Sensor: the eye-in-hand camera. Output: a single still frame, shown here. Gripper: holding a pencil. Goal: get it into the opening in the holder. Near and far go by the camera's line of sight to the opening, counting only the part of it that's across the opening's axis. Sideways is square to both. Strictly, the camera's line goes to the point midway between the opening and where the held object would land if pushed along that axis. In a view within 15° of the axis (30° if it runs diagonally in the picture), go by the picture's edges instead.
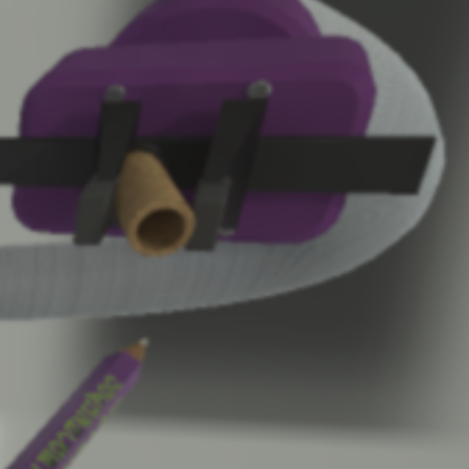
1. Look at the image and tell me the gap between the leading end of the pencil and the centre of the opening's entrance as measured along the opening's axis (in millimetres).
49.8 mm
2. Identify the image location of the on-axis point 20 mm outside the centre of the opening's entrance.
(176, 259)
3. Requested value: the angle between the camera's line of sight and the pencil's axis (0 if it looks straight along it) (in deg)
28°
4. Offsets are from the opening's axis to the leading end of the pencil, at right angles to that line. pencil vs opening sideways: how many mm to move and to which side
11.0 mm, right
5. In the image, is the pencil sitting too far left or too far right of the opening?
Left
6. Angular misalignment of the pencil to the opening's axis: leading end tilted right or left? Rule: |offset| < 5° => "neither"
Right
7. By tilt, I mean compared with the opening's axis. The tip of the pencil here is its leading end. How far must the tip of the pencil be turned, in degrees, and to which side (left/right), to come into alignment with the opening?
22 degrees, left
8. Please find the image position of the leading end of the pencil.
(144, 340)
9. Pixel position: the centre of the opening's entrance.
(160, 229)
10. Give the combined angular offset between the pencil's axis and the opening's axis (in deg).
25°
